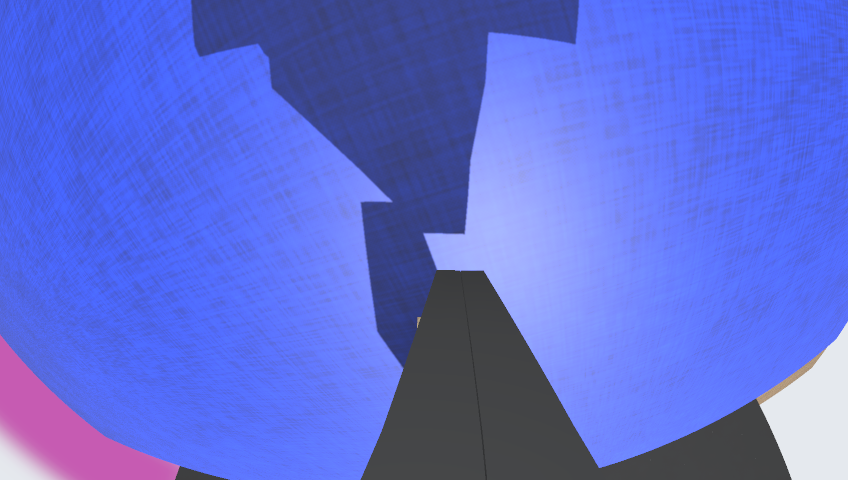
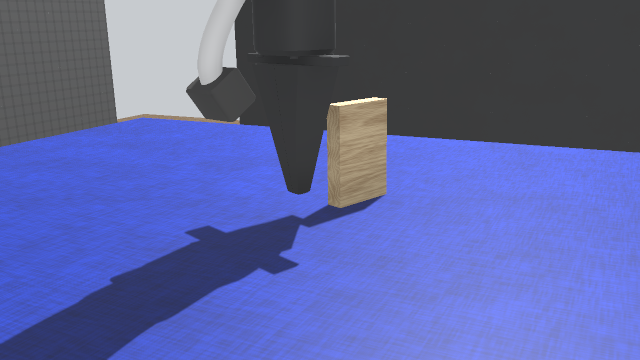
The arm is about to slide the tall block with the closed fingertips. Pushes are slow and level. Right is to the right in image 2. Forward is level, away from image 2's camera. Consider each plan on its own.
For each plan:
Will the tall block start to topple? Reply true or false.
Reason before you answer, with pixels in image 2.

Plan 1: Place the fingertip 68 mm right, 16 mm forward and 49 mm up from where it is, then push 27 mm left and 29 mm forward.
Center of mass: (357, 151)
Path: (396, 116) to (354, 110)
The push is 65 mm up, and the edge of the base is 7 mm past the center of mass.
Tipping takes table friction over about 0.1, and most tables have more.
Answer: true

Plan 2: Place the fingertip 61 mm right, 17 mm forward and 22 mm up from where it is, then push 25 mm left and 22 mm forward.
Center of mass: (357, 151)
Path: (385, 153) to (348, 148)
The push is 38 mm up, and the edge of the base is 7 mm past the center of mass.
Tipping takes table friction over about 0.2, and most tables have more.
Answer: true
